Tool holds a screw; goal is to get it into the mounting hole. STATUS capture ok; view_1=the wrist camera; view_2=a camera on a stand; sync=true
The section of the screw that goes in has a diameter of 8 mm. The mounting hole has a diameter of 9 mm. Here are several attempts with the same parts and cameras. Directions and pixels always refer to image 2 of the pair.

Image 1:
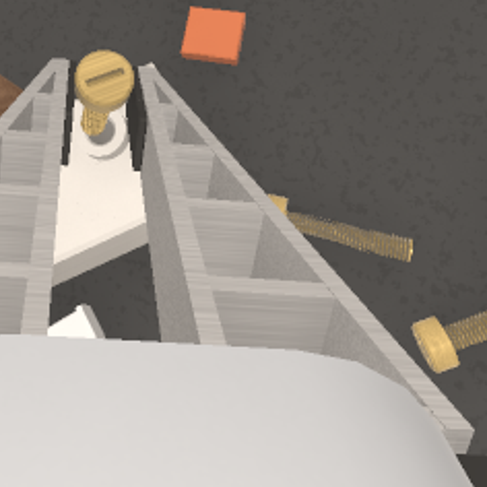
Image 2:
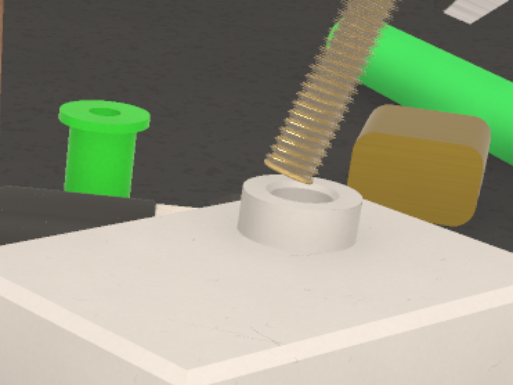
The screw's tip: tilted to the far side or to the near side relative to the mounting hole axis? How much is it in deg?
9° to the near side
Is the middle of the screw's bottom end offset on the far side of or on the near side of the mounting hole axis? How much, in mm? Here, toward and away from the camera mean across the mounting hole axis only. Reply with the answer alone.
0.6 mm to the far side
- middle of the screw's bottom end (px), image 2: (287, 173)

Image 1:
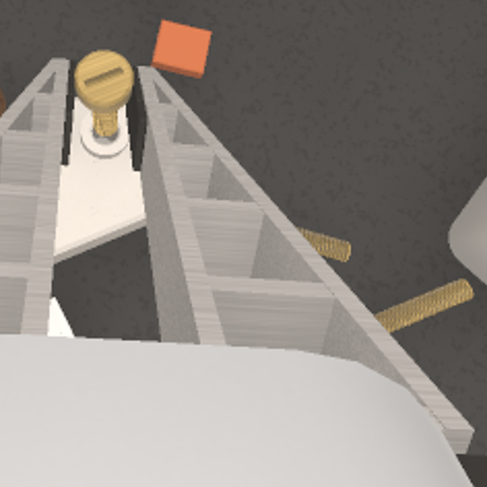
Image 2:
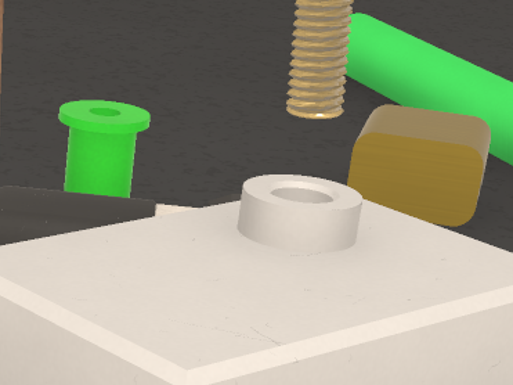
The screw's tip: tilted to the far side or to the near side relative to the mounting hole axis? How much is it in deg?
1° to the far side
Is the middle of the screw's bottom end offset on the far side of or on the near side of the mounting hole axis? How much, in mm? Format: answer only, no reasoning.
1.4 mm to the near side
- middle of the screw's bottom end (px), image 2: (314, 112)

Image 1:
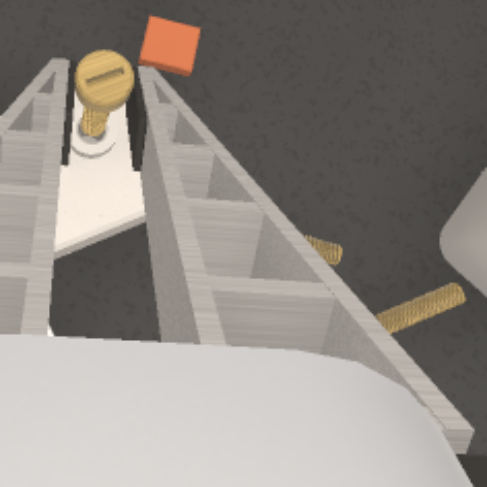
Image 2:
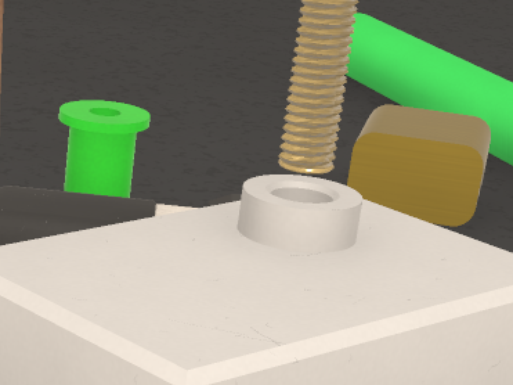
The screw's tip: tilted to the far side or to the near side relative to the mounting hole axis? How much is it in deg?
0°
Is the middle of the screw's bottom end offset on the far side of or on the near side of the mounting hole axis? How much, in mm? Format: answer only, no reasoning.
0.4 mm to the far side
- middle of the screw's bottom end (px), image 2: (305, 166)

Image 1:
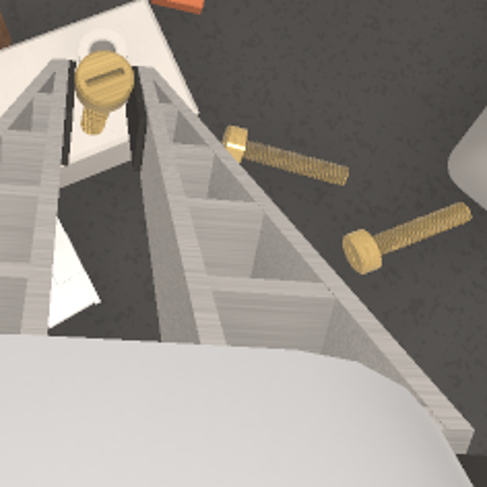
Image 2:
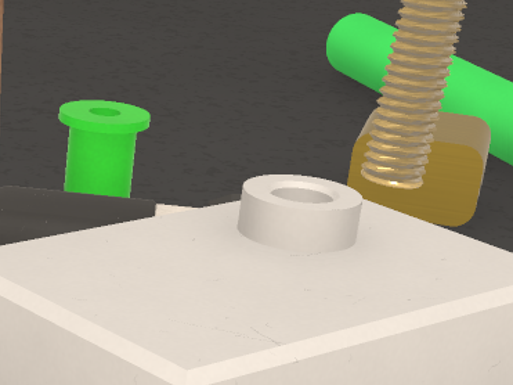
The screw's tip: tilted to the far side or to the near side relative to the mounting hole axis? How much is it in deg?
2° to the near side
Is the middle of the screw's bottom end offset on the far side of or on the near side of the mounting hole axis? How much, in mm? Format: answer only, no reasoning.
27.1 mm to the near side
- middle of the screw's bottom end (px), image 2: (391, 179)

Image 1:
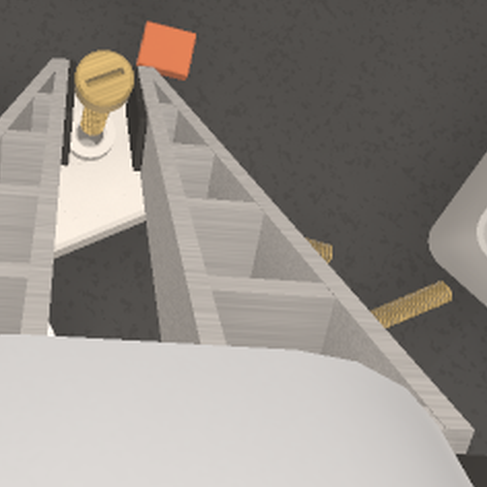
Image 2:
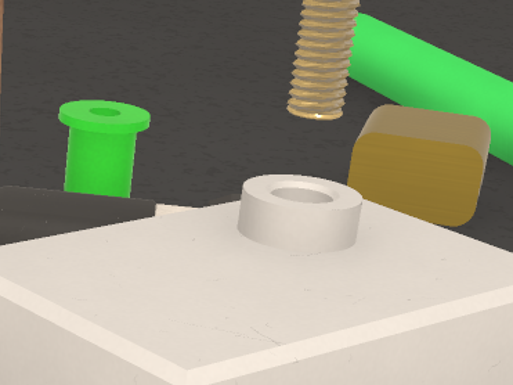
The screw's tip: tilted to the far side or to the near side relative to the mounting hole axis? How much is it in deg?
0°
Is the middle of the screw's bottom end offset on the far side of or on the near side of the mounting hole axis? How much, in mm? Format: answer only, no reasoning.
0.0 mm
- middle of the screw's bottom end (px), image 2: (314, 113)
